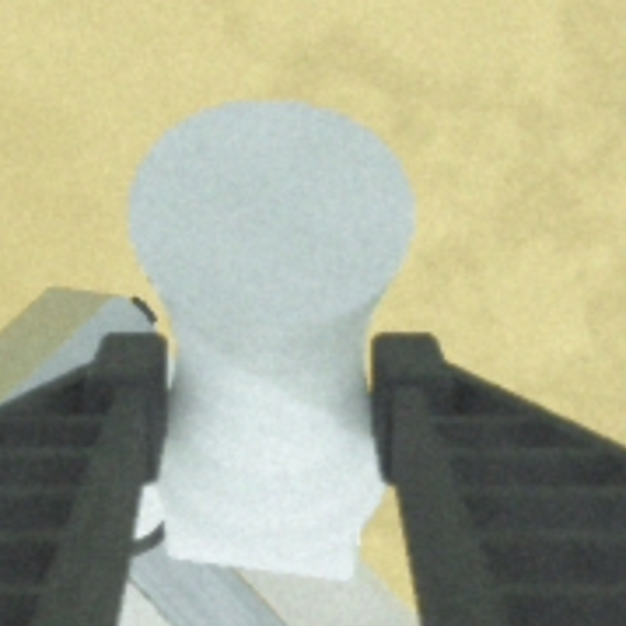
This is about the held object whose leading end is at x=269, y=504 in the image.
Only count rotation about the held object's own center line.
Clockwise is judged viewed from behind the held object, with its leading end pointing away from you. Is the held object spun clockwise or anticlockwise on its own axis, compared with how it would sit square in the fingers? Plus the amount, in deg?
Clockwise, 8°
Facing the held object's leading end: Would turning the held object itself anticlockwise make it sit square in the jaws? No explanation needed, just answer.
No
